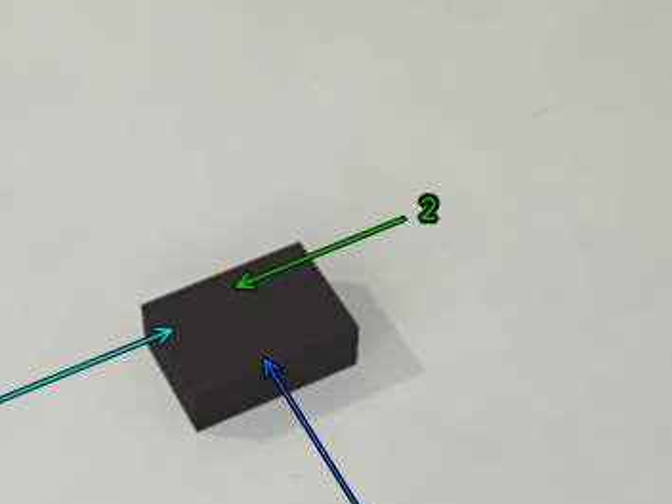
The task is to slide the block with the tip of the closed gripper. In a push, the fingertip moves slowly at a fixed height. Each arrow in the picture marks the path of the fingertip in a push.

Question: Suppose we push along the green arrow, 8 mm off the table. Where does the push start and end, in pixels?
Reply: From (403, 218) to (237, 286)

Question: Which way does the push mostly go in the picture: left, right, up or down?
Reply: left

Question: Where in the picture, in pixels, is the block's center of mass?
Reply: (249, 334)

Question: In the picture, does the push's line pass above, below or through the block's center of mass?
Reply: Above it

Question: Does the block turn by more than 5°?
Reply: Yes.
